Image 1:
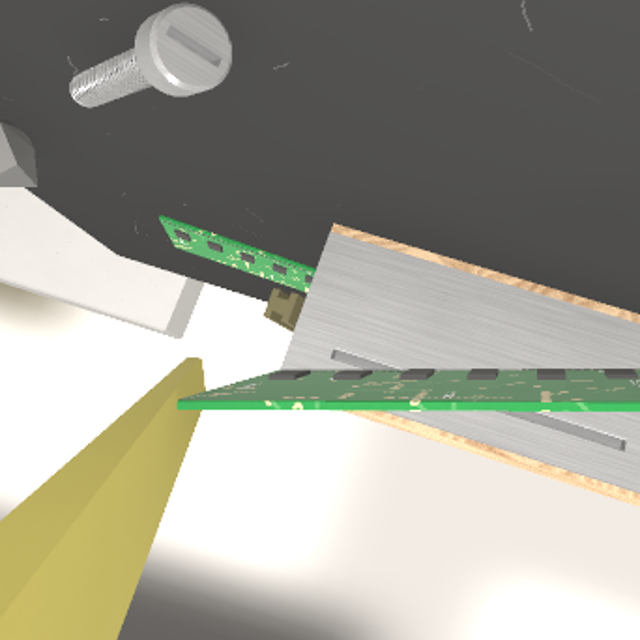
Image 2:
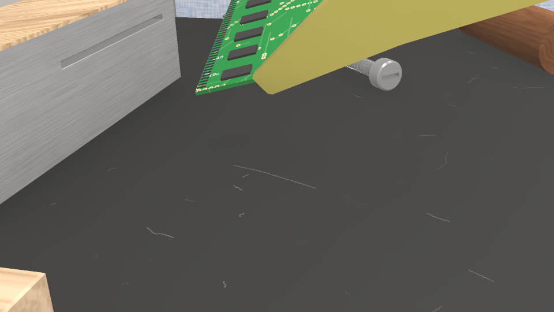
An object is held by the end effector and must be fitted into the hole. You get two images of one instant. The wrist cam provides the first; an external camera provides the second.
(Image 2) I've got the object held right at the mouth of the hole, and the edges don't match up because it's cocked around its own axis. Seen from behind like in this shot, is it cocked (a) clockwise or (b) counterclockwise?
b
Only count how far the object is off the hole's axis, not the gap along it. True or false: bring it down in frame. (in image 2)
True
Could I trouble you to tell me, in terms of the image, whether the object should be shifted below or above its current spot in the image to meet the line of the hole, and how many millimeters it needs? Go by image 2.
Below, 2.0 mm
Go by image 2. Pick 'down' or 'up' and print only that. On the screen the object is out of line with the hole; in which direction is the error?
up
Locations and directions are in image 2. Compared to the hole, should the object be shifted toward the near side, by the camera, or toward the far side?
Toward the near side, 7.0 mm.
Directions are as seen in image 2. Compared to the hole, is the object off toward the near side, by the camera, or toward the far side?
Toward the far side, 7.0 mm.
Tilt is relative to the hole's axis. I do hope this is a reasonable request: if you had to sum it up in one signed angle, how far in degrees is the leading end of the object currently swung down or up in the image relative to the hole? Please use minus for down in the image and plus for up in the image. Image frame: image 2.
-15°
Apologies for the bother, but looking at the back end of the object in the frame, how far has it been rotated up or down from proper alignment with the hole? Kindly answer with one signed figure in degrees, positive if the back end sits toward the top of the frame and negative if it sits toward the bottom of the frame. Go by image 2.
+15°
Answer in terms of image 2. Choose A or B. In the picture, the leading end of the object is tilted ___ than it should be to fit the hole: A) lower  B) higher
A
